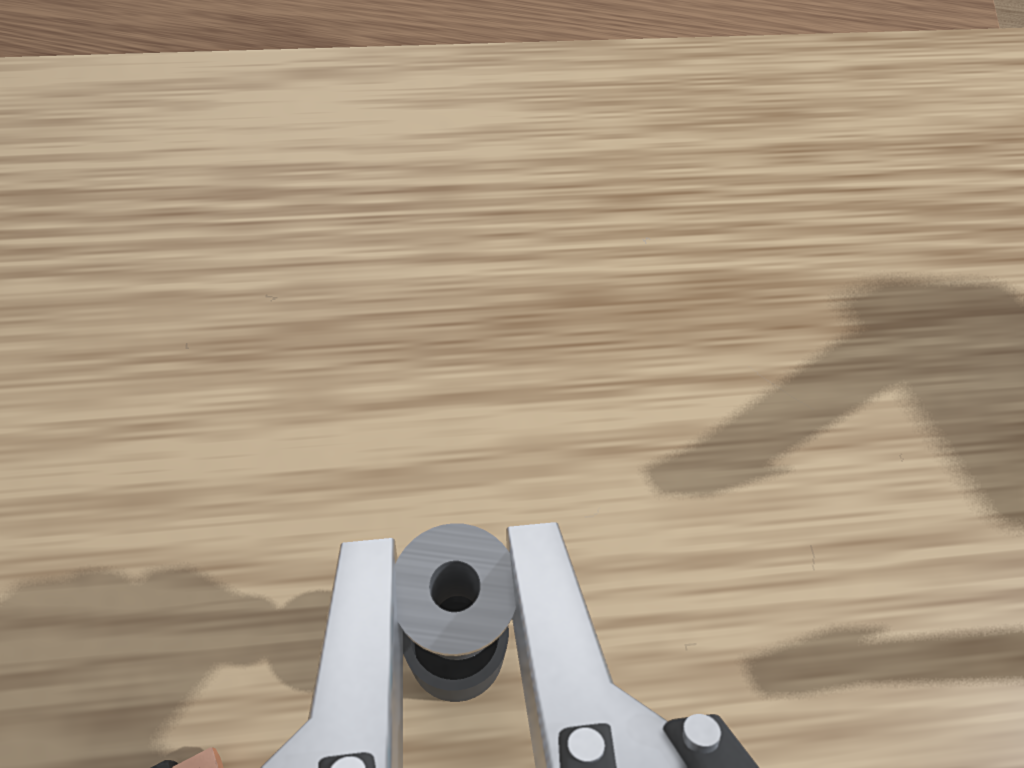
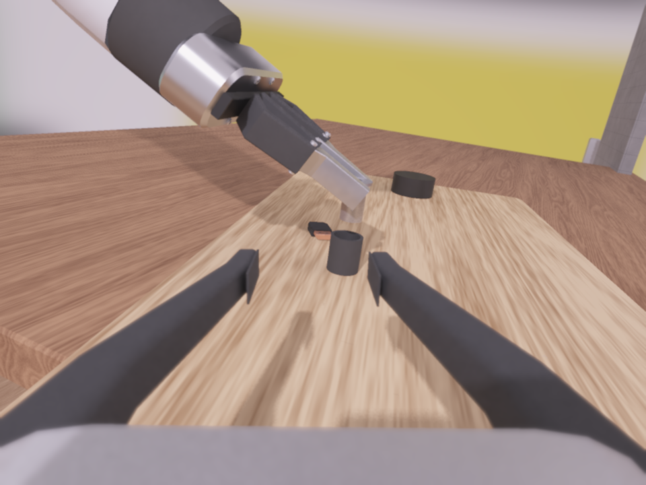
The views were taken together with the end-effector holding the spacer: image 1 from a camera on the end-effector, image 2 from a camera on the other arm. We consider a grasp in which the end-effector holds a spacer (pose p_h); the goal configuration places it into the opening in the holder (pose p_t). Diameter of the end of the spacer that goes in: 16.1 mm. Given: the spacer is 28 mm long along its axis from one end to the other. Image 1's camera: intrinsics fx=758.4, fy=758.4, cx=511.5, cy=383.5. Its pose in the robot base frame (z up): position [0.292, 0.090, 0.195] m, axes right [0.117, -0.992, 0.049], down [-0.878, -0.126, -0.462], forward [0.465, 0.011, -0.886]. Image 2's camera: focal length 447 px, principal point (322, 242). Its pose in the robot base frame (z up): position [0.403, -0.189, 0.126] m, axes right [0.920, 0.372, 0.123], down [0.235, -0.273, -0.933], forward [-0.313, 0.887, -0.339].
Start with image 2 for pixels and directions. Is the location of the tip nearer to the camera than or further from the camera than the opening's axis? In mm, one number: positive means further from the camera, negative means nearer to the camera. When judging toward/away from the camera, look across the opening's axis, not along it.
-0.8
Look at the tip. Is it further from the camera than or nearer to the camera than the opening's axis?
nearer
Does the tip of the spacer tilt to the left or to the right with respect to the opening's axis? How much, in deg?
0 deg
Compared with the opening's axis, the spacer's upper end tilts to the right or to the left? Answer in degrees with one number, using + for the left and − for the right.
0
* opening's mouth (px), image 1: (454, 632)
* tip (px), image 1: (457, 617)
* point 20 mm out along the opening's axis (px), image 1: (453, 614)
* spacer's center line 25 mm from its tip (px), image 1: (455, 589)
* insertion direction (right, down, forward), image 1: [-0.05, 0.46, 0.89]
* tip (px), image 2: (350, 219)
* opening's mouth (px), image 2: (347, 235)
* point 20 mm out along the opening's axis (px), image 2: (351, 208)
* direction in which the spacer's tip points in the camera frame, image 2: [-0.12, 0.93, 0.34]
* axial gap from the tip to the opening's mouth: 12.3 mm
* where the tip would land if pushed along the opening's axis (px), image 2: (348, 236)
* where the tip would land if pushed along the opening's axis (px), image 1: (458, 628)
